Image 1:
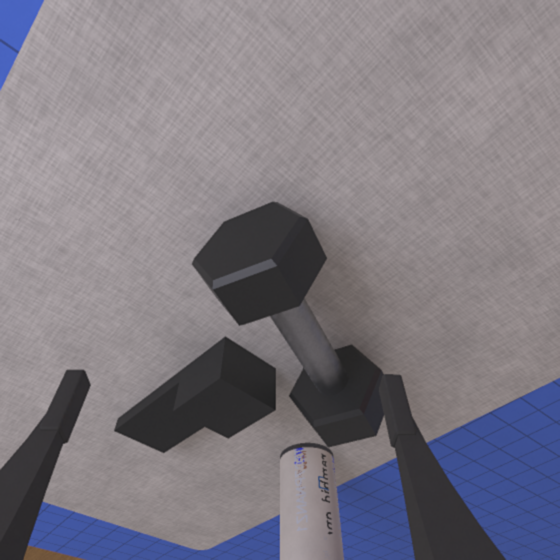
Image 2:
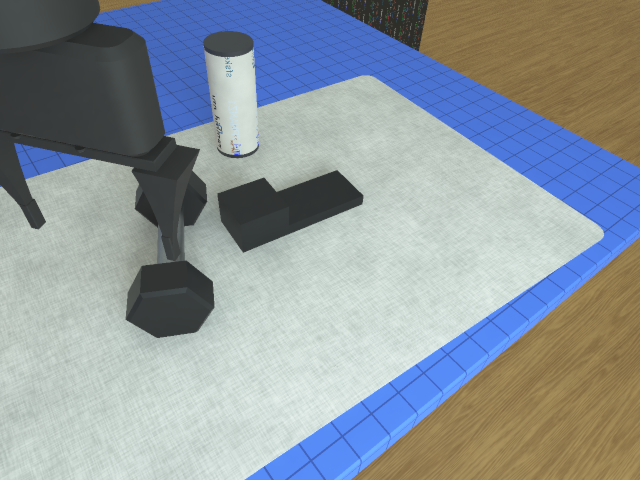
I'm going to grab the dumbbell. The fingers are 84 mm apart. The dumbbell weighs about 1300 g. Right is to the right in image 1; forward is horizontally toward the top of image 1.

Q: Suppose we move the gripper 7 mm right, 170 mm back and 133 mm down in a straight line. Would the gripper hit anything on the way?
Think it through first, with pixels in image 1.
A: Path of the gripper's tip: (235, 379) to (271, 379)
Height above the table: 149 mm to 16 mm
After 174 mm, a finger hits the dumbbell at (331, 383).
Answer: Yes.
